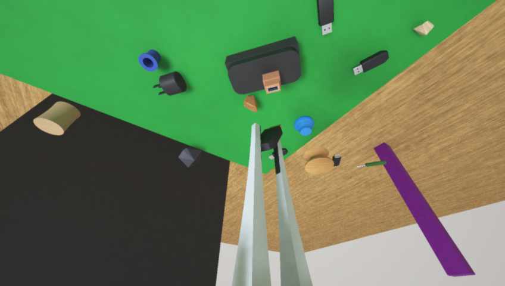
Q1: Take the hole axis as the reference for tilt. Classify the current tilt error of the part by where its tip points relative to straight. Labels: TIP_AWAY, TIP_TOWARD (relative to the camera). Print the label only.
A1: TIP_AWAY
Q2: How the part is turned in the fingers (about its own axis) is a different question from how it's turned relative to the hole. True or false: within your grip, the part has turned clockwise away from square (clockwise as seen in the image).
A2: True
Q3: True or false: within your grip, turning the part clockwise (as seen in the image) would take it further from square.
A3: True
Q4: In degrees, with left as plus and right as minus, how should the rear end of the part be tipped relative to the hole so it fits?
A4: -16°
